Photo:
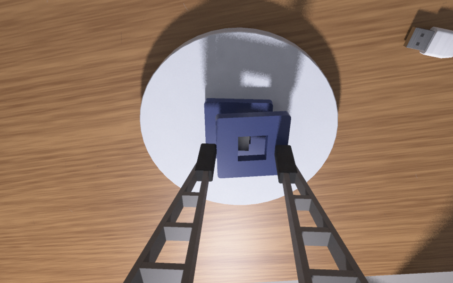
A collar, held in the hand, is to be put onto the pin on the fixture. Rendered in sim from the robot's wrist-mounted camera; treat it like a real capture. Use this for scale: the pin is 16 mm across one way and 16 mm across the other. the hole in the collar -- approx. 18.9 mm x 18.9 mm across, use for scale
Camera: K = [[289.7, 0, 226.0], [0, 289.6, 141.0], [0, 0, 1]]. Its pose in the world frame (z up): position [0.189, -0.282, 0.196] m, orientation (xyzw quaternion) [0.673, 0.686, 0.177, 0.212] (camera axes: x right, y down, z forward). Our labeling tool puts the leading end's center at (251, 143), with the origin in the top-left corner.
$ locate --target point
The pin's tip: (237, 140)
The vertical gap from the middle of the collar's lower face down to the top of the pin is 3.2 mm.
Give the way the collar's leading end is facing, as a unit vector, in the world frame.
[0.00, -0.13, -0.99]

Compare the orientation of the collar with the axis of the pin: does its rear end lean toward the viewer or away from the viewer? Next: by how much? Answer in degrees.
away, 0.4°

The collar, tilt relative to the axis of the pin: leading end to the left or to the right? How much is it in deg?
left, 7.5°

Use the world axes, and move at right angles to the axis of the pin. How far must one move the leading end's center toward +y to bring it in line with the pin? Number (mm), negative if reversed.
-9.2

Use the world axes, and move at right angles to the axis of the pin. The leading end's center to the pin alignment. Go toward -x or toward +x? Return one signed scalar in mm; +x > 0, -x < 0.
0.2

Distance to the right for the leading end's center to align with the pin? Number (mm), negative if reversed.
-9.2

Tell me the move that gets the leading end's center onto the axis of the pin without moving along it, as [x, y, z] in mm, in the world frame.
[0.2, -9.2, 0.0]

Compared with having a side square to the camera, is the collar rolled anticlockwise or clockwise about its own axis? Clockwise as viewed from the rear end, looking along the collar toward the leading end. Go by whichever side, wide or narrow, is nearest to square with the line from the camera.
clockwise

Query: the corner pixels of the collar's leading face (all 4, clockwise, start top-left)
(215, 113), (288, 110), (282, 169), (217, 172)

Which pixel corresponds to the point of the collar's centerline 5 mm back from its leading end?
(252, 147)

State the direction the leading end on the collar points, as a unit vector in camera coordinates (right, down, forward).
[-0.08, -0.53, 0.84]

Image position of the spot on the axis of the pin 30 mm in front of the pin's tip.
(236, 167)

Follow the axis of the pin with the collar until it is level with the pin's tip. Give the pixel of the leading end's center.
(251, 140)

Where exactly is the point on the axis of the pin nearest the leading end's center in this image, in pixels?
(237, 143)
